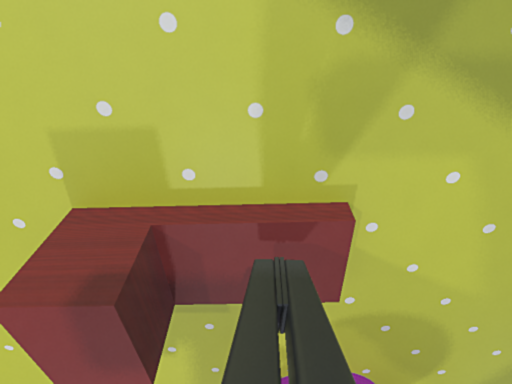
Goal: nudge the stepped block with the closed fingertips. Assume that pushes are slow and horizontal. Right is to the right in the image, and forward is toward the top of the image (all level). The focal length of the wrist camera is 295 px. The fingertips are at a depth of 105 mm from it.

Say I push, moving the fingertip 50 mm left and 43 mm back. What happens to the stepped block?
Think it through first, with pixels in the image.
The push goes from [277, 271] to [158, 337].
In the image, it goes mostly left.
The center of mass is at [165, 279]. Projected to the push's height, it's at [159, 295].
The push's line passes below the center of mass.
Pushing left, below the center of mass, turns it clockwise.
Answer: It slides, and turns clockwise by about 15° (seen from above).

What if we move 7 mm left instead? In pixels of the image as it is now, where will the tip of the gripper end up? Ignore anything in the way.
[256, 271]

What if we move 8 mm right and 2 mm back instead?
[299, 275]

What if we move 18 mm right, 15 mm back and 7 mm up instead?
[327, 314]
